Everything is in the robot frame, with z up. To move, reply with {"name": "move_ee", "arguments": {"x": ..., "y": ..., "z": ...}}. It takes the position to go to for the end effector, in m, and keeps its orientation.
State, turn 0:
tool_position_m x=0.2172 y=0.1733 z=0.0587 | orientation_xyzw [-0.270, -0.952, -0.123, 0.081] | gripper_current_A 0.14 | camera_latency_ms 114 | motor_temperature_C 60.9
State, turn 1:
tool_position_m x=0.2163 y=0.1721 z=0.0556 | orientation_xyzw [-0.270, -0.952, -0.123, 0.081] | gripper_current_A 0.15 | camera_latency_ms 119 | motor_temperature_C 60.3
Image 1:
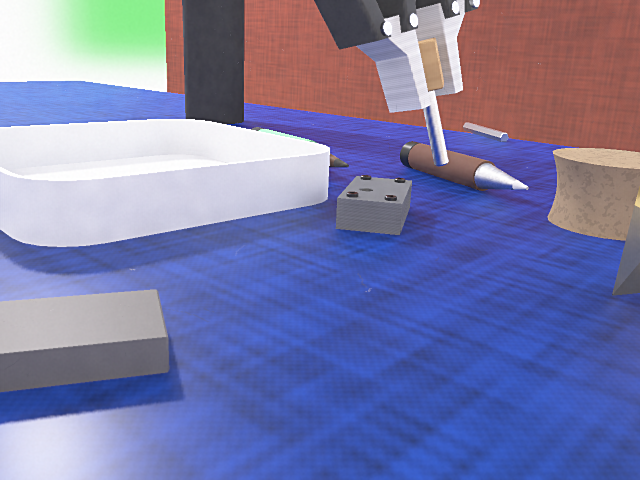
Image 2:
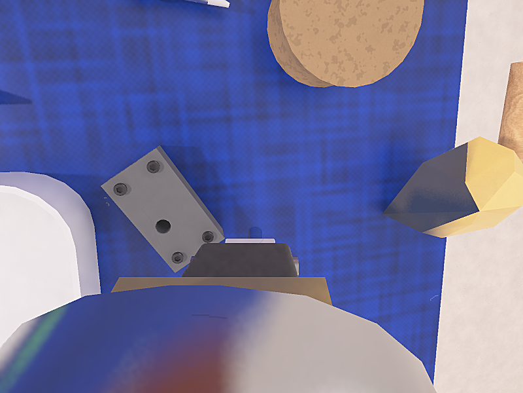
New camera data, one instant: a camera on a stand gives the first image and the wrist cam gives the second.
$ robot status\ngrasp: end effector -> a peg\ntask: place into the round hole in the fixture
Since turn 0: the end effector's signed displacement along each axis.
x=-0.0009 y=-0.0012 z=-0.0031

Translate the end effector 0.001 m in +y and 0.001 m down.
{"name": "move_ee", "arguments": {"x": 0.2163, "y": 0.1731, "z": 0.0546}}
